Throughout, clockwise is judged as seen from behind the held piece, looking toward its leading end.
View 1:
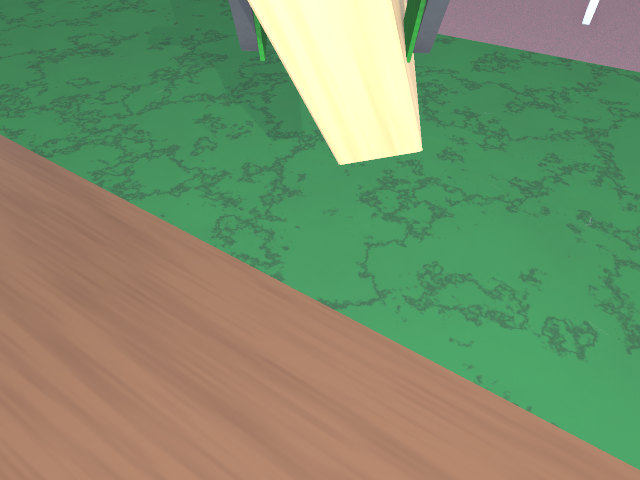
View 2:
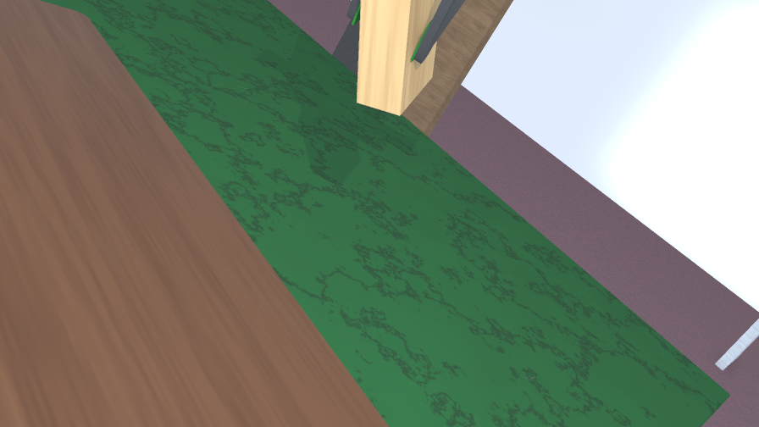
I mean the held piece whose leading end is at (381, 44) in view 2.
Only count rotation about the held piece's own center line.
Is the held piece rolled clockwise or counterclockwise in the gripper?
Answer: Clockwise

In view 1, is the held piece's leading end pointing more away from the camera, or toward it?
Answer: Toward

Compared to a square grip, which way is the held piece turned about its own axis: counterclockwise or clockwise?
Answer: Clockwise

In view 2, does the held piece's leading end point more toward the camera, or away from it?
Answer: Toward
